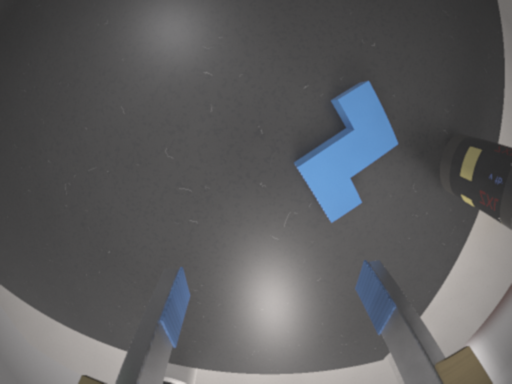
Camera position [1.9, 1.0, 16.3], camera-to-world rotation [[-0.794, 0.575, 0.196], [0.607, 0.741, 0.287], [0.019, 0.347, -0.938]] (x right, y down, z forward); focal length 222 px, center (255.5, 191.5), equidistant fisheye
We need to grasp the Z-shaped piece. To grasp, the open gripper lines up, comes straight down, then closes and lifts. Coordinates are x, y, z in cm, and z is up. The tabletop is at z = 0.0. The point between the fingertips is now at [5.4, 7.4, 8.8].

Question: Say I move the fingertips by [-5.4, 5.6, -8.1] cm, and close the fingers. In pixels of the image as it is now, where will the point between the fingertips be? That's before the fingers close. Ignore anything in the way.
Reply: [353, 220]

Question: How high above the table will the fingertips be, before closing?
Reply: 0.7 cm

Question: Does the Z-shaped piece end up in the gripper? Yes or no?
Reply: No

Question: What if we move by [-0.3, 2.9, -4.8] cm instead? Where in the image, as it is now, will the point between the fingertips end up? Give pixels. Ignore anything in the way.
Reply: [297, 255]

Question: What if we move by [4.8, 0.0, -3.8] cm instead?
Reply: [212, 274]
